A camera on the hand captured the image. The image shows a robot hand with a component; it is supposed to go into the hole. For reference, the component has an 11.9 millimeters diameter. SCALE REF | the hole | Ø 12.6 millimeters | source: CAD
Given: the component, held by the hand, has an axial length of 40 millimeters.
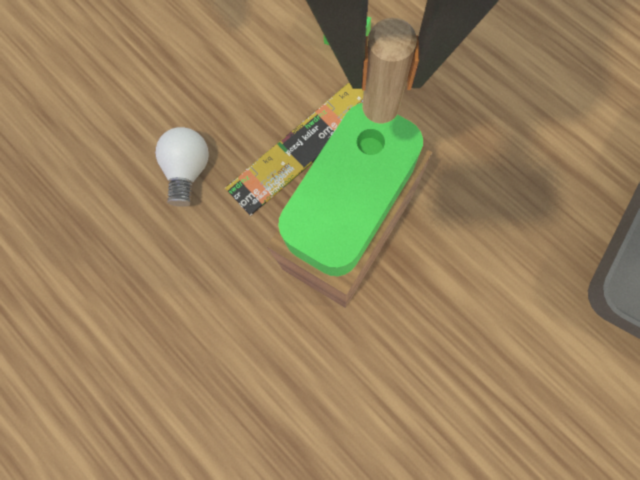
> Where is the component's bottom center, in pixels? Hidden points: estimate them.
[380, 108]

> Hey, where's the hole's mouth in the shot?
[370, 141]

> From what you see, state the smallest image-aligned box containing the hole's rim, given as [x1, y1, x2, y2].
[356, 128, 384, 154]

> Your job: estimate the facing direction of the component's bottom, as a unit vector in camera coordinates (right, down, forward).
[0.04, 0.17, 0.98]

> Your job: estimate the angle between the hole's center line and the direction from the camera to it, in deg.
25

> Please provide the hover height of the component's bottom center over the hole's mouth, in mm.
57.6

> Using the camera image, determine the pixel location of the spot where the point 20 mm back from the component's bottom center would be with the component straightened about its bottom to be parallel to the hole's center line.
[385, 73]

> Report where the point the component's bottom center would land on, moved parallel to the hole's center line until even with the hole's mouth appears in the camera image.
[370, 172]

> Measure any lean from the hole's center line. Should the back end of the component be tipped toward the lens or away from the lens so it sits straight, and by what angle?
Away from the lens, 3°

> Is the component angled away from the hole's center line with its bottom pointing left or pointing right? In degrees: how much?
0°

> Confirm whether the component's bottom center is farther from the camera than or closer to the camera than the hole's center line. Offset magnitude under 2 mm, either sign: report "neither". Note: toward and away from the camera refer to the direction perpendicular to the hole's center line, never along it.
closer

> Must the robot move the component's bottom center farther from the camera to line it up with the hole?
yes

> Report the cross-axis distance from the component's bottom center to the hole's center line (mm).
14.5
